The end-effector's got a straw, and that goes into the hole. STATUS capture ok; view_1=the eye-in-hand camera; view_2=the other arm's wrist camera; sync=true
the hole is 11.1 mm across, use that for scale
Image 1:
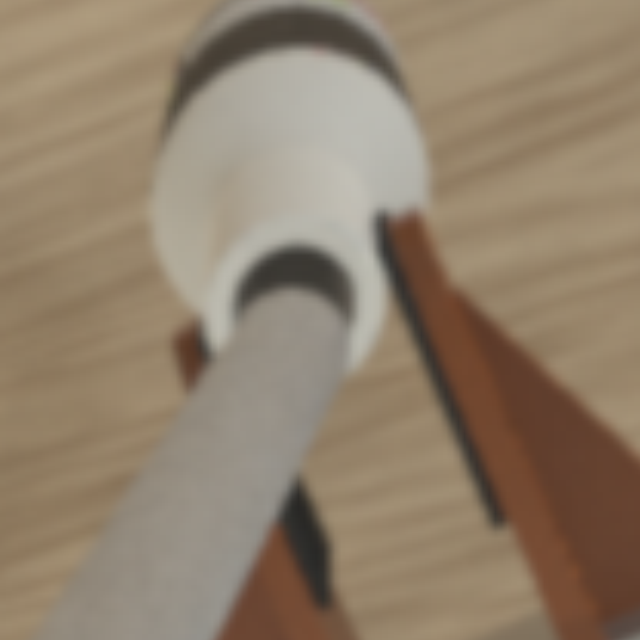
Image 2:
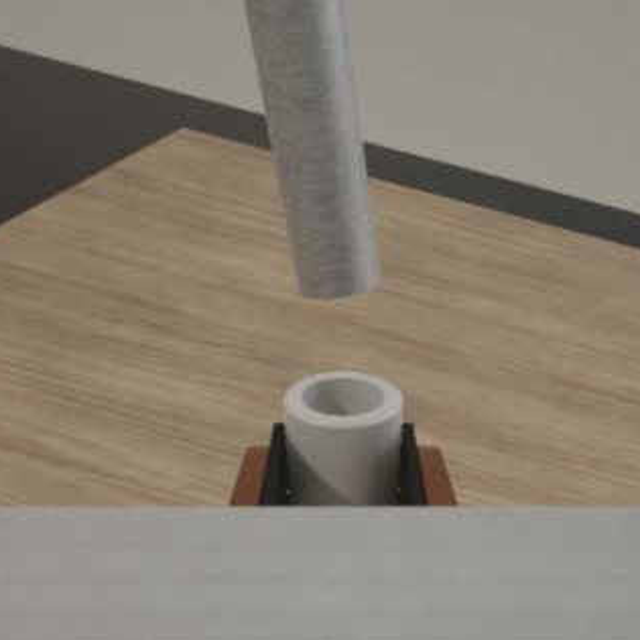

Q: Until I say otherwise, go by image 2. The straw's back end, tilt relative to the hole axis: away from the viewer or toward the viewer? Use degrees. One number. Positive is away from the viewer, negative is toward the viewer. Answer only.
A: 3
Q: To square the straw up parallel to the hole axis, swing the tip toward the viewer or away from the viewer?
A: away
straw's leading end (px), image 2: [339, 285]
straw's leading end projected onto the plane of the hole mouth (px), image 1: [288, 308]
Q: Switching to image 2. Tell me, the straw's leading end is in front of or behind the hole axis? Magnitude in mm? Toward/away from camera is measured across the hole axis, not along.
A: 0 mm
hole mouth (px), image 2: [343, 396]
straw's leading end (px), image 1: [289, 351]
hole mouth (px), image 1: [293, 308]
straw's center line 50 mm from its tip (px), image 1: [171, 559]
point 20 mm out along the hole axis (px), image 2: [343, 242]
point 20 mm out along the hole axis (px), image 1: [296, 368]
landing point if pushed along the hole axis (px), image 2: [340, 395]
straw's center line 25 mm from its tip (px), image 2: [301, 50]
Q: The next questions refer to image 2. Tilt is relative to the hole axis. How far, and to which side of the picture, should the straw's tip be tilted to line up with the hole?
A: 9° to the left
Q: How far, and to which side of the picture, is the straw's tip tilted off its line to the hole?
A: 9° to the right
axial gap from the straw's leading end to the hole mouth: 15 mm
